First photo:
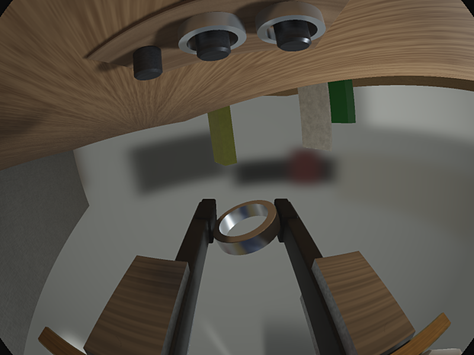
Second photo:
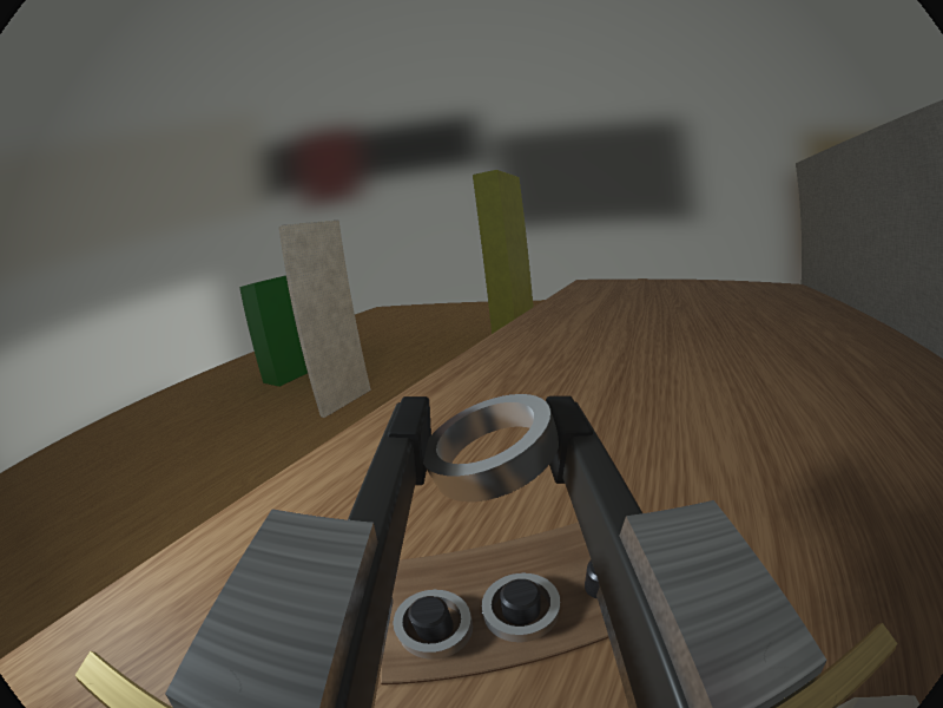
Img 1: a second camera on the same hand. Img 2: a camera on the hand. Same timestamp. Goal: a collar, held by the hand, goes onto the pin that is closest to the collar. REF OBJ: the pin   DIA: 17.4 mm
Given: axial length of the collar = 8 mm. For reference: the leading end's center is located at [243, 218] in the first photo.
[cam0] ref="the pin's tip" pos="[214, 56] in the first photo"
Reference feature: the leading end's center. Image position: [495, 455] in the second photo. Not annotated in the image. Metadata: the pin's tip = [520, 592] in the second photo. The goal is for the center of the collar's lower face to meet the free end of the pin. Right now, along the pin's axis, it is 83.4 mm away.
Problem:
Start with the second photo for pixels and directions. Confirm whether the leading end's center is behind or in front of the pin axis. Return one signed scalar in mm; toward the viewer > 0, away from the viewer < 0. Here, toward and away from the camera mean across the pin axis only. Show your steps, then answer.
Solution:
The second photo: leading end at [495, 455], pin at [520, 592]
The first photo: leading end at [243, 218], pin at [214, 56]
Let g be the gap along the axis, d the offset away from the second photo's camera, and s the offset to the right in the second photo
s ≈ -3.9 mm
In the second photo it looks 35.8 mm out along the axis: 0.55 g + 0.83 d + 0.02 s = 35.8
In the first photo it looks 72.9 mm out along the axis: 0.93 g + 0.37 d + 0.02 s = 72.9
Solving: g = 83.2 mm, d = -11.9 mm
=> 11.9
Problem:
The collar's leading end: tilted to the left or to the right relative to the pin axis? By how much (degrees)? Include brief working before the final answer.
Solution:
Leading end at [495, 455]
10 mm back along its center line: [481, 425]
If it were straight, that would be at [491, 423]
The difference has a component of 10.4 px to the left
At about 3.98 px/mm, that's 10.4 / 3.98 = 2.6 mm
Its back end leans asin(2.6 / 10) = 15° that way, so its leading end points to the right
=> right, 15 deg
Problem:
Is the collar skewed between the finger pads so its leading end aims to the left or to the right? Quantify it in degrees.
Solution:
right, 22 deg
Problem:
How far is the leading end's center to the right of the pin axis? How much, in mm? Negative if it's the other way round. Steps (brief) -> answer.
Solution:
Leading end at [495, 455], pin at [520, 592]
Gap along the axis ≈ 83.4 mm
Pushed straight on, it lands at [512, 616]
Its miss has a component of 9.3 px to the left
Scale that way ≈ 2.41 px/mm
Offset = 9.3 / 2.41 = 3.9 mm
=> -3.9
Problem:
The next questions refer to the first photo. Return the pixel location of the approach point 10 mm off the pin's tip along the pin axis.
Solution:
[216, 73]
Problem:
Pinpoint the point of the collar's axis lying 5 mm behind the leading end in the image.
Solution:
[246, 226]
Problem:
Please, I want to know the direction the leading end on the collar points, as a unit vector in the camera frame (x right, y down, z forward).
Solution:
[-0.38, -0.88, -0.30]
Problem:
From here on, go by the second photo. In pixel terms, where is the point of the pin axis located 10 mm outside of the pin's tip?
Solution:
[519, 579]
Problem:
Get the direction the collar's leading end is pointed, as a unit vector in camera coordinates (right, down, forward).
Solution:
[0.38, 0.89, 0.27]
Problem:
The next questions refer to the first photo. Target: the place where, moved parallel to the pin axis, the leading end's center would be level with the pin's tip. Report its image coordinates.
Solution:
[220, 45]
